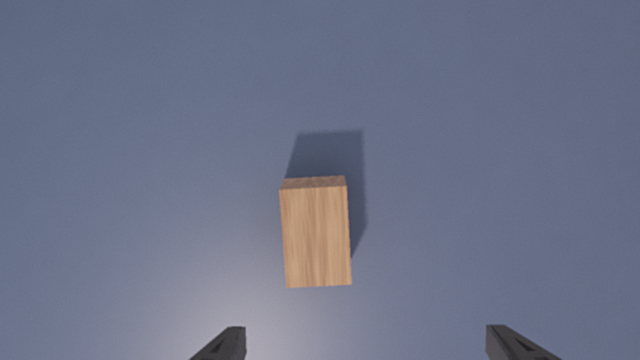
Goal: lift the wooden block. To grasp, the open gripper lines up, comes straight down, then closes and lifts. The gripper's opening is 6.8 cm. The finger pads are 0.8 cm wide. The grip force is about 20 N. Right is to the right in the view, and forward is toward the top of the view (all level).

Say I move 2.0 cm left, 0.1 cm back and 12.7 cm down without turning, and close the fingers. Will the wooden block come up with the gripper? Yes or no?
Yes

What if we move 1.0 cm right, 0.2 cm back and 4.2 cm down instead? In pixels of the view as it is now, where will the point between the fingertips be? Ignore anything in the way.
(385, 291)

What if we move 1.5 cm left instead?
(312, 338)

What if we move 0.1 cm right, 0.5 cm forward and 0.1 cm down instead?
(370, 320)

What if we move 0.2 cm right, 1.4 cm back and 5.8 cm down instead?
(360, 306)
